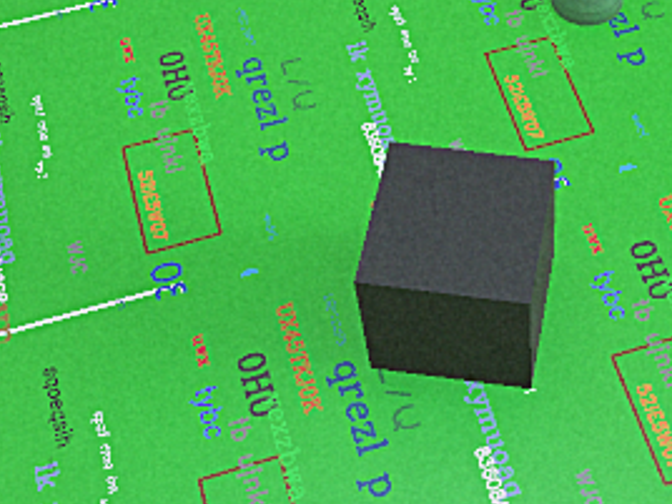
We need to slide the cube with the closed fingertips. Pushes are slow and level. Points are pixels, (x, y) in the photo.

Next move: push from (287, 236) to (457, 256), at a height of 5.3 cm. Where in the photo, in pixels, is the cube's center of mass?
(461, 266)

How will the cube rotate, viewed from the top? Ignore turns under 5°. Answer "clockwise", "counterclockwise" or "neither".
counterclockwise
